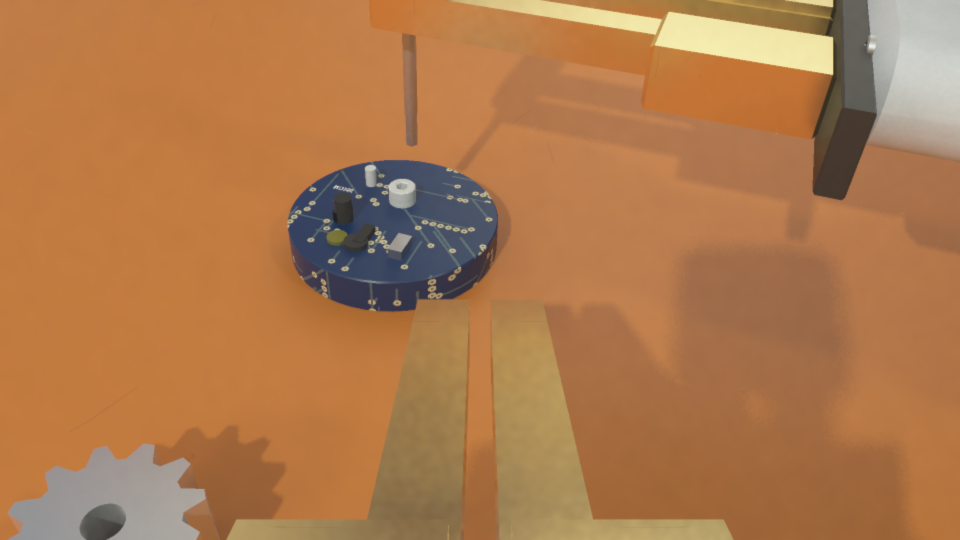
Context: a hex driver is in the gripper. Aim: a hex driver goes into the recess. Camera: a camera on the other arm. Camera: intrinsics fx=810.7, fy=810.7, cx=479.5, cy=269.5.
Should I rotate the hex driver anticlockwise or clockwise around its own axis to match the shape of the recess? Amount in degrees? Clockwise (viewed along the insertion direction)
Hard to tell from this view: probably between 22° clockwise and 13° anticlockwise. I'd look again from closer, or from another side.
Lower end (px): (411, 143)
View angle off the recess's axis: 56°
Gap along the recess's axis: 14 mm
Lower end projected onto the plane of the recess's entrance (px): (412, 185)
